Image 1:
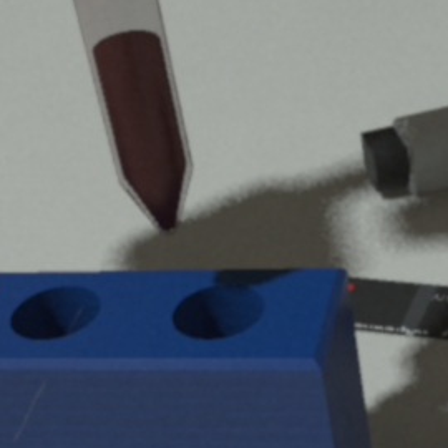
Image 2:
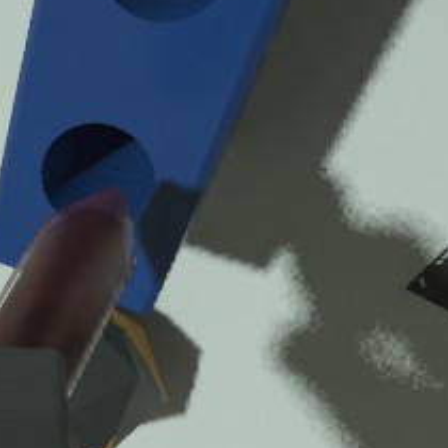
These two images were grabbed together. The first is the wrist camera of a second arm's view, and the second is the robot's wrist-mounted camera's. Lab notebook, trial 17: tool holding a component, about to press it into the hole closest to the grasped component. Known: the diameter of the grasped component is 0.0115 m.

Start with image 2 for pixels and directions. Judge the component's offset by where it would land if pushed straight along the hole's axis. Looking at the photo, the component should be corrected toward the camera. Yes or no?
No

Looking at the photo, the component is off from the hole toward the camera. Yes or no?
Yes

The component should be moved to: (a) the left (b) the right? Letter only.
a
